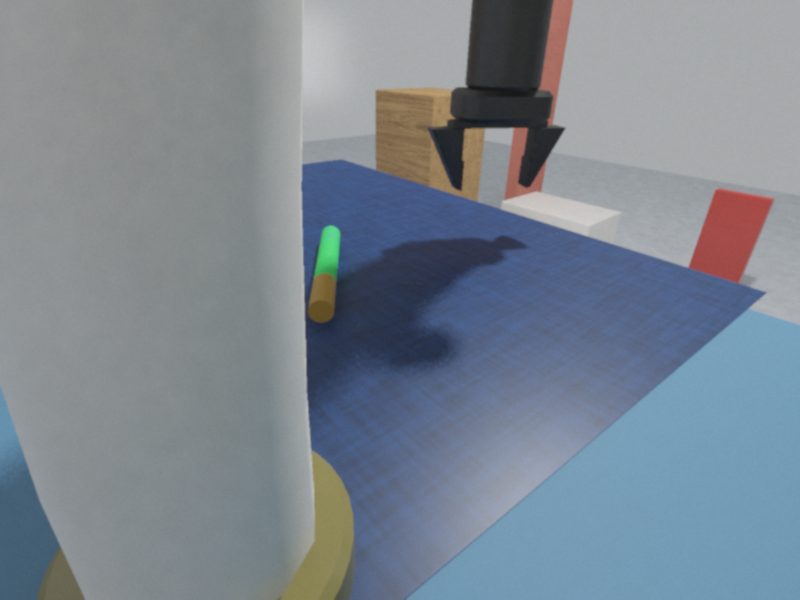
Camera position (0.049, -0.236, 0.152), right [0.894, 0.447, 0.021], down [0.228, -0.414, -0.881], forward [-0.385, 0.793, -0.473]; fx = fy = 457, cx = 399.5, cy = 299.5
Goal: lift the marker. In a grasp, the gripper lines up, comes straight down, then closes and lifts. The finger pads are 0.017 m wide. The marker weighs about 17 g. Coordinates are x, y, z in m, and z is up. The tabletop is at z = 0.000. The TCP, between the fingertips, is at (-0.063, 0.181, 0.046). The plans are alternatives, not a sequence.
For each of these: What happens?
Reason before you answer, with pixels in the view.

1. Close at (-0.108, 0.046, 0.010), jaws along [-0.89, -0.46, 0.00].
Open fingertips: (335, 263) and (417, 264)
Their height above the table: 0.010 m
Way in: a finger hits the marker at (329, 260).
Answer: A finger hits the marker on the way in.

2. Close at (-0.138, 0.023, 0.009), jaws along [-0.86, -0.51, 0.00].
Open fingertips: (285, 269) and (369, 268)
Their height above the table: 0.009 m
Way in: clear.
The fingers overlap it by 0.008 m from their tips.
Width at the pads: 0.015 m
Once gripped, the pads press on it about 5° from head-on.
Weight: about 17 g
Center of mass: (326, 266), 0.005 m horizontally from the middle of where it's gripped
The pads can hold that.
Answer: It's held firmly, and lifts cleanly.

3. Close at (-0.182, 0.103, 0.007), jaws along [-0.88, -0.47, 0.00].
Open fingertips: (303, 229) and (371, 230)
Their height above the table: 0.007 m
Way in: clear.
Between the pads: nothing. They close 0.007 m to the side of it.
Answer: The fingers miss it, and close on air.
